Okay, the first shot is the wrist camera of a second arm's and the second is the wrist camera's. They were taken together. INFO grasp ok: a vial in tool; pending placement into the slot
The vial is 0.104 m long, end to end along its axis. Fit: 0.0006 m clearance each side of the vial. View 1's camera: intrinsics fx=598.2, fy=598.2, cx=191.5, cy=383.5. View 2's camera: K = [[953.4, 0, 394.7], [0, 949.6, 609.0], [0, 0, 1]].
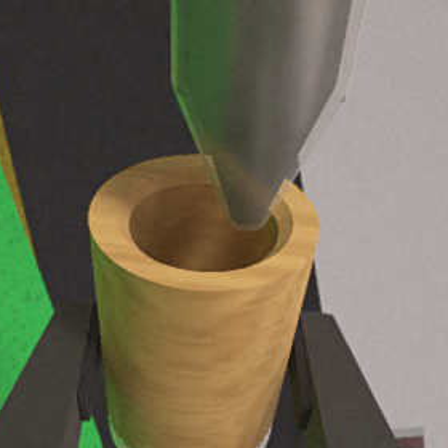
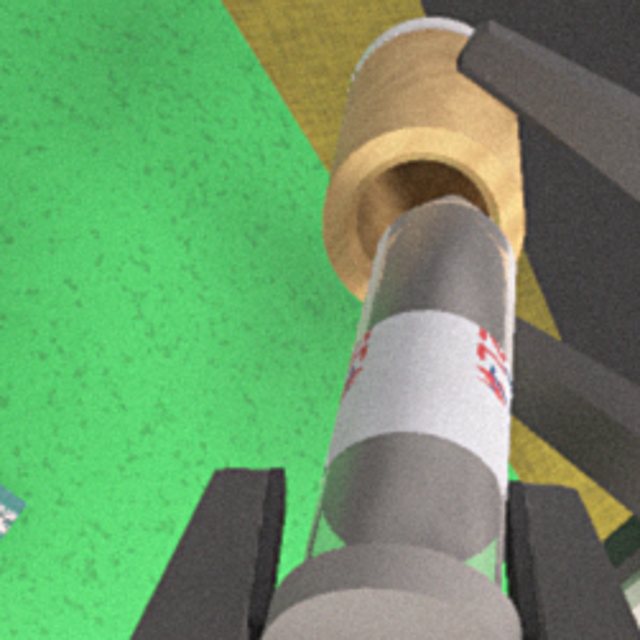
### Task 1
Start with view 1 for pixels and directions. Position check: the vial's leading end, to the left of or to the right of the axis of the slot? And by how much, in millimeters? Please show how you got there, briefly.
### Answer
Tip at [246, 221], slot at [204, 214]
Gap along the axis ≈ 0.7 mm
Pushed straight in, it lands at [245, 224]
Its miss has a component of 42.0 px to the right
Scale that way ≈ 6.31 px/mm
Offset = 42.0 / 6.31 = 6.7 mm
=> 6.7 mm right

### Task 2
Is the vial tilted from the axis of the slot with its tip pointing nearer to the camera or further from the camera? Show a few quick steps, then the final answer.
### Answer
Tip at [246, 221]
20 mm back along its center line: [259, 88]
If it were straight, that would be at [263, 91]
The difference has a component of 2.8 px further from the camera
At about 3.39 px/mm, that's 2.8 / 3.39 = 0.8 mm
Its rear end leans asin(0.8 / 20) = 2° that way, so its tip points nearer to the camera
=> Nearer

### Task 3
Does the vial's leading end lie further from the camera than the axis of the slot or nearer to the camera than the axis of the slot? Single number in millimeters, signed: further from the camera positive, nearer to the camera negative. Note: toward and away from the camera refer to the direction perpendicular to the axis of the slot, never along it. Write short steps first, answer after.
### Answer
View 1: tip at [246, 221], slot at [204, 214]
View 2: tip at [452, 211], slot at [422, 231]
Let g be the gap along the axis, d the offset away from view 1's camera, and s the offset to the right in view 1
s ≈ 6.7 mm
In view 1 it looks -0.5 mm out along the axis: 0.83 g + 0.56 d - 0.02 s = -0.5
In view 2 it looks 5.1 mm across the axis (right is positive): -0.83 d + 0.56 s = 5.1
Solving: g = 0.7 mm, d = -1.6 mm
=> -1.6
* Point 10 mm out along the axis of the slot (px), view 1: [208, 156]
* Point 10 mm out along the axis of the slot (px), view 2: [420, 259]
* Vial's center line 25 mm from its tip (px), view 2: [442, 285]
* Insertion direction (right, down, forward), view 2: [0.05, -0.75, 0.66]
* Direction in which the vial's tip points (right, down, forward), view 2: [0.11, -0.75, 0.65]
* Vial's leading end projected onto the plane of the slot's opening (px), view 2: [452, 209]

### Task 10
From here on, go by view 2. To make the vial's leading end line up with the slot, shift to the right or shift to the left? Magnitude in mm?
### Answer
5.3 mm left

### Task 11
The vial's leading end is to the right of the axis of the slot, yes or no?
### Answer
Yes
